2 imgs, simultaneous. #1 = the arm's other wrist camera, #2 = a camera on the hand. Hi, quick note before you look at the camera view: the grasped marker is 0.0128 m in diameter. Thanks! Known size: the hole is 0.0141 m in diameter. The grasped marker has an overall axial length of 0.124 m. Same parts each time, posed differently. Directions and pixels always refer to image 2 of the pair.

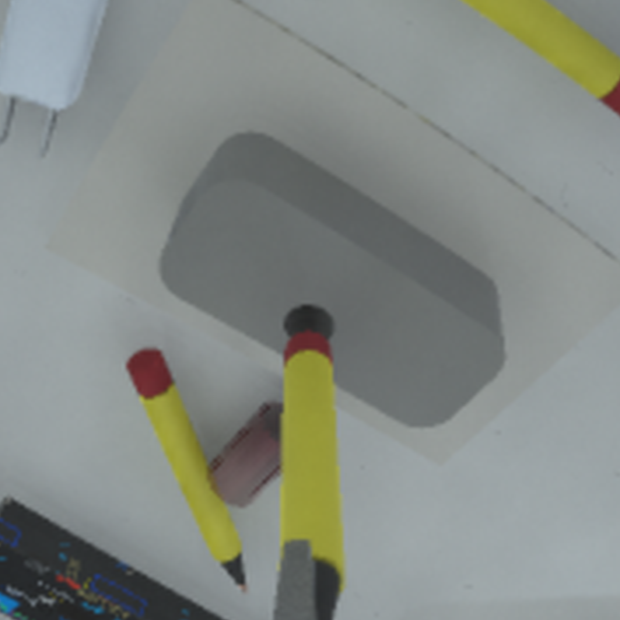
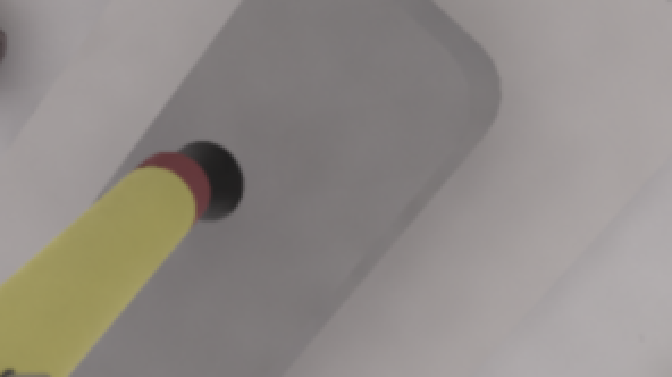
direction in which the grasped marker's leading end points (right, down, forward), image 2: [0.00, -0.38, 0.93]

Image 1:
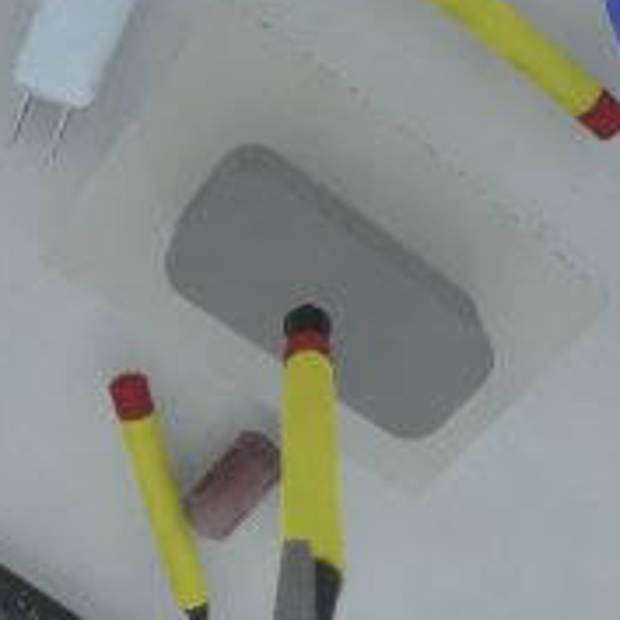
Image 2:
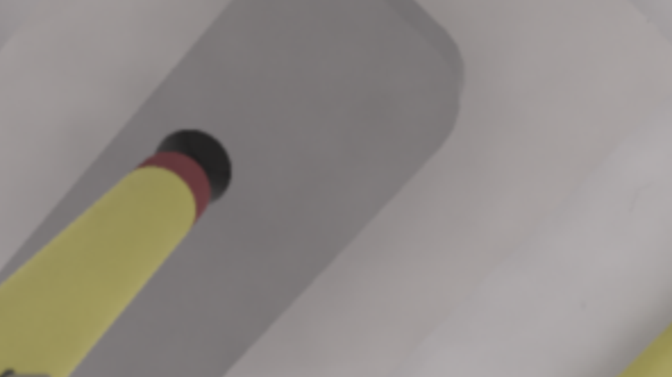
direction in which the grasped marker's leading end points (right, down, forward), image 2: [0.00, -0.38, 0.93]
